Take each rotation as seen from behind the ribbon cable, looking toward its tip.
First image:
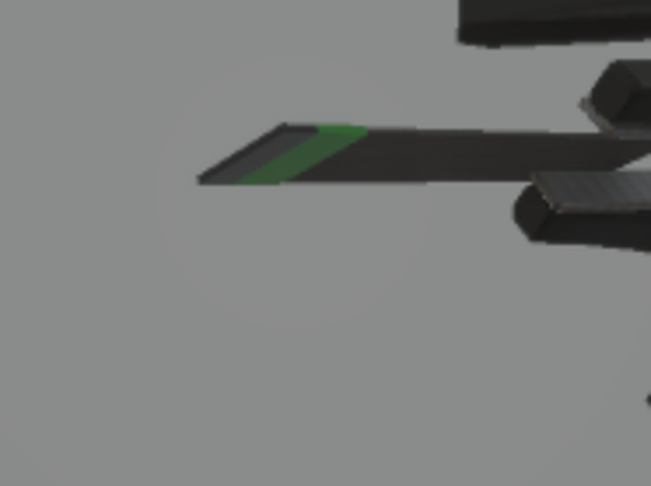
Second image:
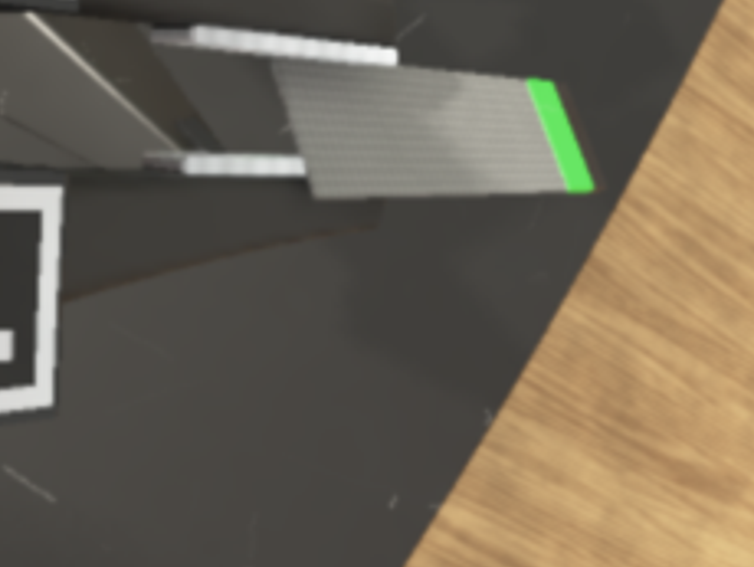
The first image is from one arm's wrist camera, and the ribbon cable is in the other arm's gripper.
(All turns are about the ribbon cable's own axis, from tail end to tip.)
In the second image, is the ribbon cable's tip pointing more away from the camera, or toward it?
away
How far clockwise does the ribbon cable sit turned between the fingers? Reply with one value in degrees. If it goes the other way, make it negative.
-29
